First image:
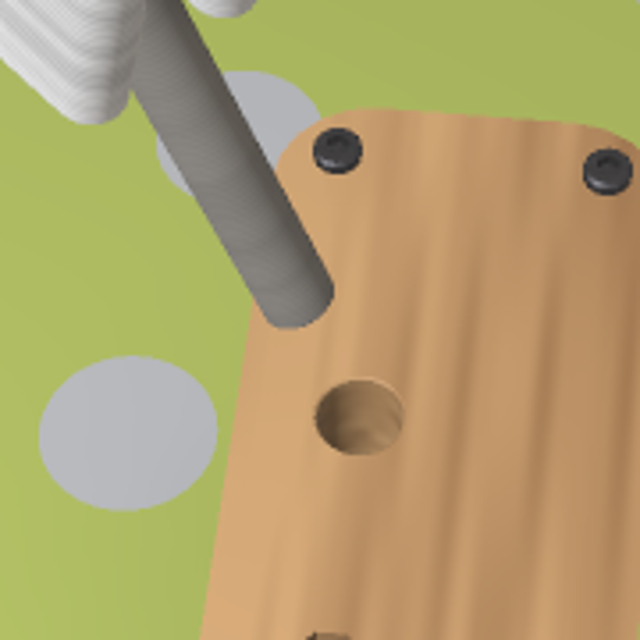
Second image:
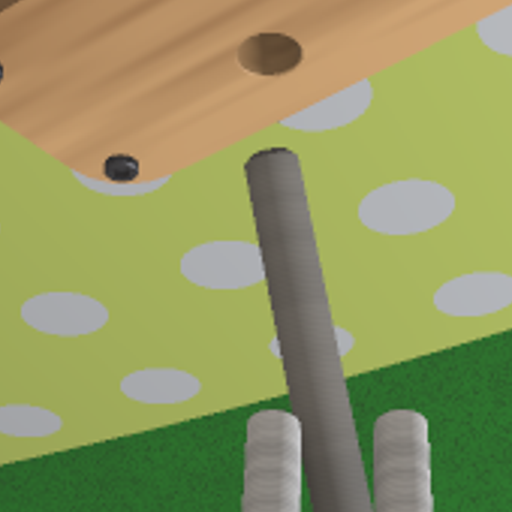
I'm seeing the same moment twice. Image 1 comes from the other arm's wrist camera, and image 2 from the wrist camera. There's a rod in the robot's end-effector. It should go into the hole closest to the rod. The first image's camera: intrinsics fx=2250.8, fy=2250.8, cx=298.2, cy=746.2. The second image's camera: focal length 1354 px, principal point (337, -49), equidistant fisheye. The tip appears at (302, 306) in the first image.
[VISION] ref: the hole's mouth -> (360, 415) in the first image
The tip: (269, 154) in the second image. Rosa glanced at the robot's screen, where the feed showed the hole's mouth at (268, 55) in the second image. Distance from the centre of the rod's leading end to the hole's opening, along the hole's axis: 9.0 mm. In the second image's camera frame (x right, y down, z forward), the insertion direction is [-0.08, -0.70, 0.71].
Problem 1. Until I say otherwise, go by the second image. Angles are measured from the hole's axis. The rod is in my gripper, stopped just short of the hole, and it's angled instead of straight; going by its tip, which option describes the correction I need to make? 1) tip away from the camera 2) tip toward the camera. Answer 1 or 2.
1

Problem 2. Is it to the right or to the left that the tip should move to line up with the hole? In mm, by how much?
Right, 1 mm

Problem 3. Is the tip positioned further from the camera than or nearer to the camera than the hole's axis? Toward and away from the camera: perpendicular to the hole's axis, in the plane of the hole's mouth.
Further

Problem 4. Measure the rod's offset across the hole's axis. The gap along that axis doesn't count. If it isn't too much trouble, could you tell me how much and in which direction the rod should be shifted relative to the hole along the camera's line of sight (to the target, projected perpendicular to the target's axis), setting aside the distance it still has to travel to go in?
7 mm toward the camera

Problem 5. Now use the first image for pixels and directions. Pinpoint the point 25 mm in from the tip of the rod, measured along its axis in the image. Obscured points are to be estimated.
(177, 84)

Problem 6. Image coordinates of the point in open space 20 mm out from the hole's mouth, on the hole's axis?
(357, 273)

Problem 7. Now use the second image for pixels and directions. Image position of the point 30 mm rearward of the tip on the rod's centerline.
(322, 415)

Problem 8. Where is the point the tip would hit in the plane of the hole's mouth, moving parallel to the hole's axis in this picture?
(266, 92)

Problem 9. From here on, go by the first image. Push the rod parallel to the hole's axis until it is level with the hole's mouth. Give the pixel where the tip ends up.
(306, 368)
